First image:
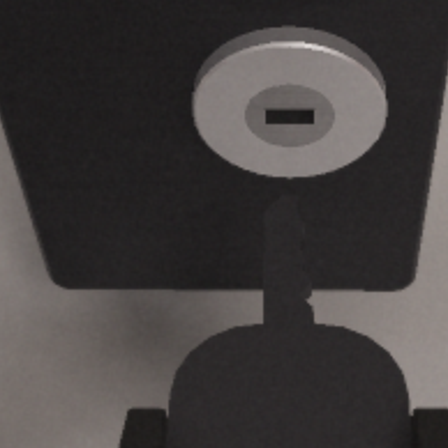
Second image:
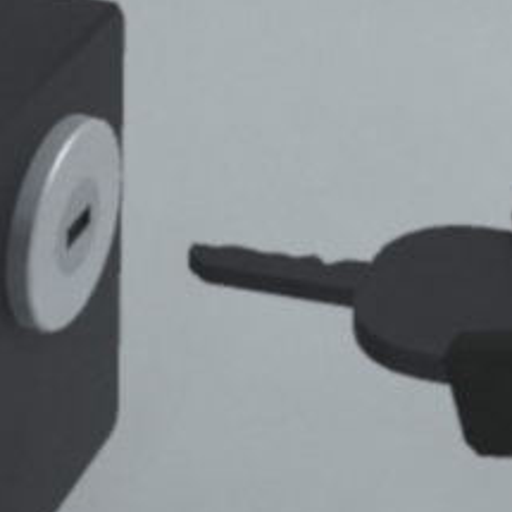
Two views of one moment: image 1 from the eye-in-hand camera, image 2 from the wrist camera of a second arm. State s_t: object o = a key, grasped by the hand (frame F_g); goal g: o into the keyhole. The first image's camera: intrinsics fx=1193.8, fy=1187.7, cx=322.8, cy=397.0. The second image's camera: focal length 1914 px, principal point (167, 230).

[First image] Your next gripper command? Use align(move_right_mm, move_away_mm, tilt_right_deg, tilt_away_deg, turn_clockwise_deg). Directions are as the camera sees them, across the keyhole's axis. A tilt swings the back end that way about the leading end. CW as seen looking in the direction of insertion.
align(0.0, -0.1, 0, 5, 0)
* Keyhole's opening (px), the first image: (289, 116)
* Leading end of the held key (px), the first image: (289, 202)
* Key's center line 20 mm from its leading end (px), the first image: (289, 321)
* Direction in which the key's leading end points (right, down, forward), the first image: [-0.02, -0.82, 0.57]
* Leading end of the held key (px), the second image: (191, 256)
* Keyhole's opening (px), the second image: (78, 226)
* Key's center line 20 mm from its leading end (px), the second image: (349, 282)
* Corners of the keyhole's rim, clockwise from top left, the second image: (89, 203), (89, 223), (66, 251), (66, 230)
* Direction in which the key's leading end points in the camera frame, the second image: [-0.92, -0.15, 0.35]
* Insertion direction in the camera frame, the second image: [-0.92, -0.23, 0.31]
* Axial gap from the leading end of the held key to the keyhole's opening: 15 mm
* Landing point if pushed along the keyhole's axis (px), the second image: (78, 227)
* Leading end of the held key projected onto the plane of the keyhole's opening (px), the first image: (289, 116)

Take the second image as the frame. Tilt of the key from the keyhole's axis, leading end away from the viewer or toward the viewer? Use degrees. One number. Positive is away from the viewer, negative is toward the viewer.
3
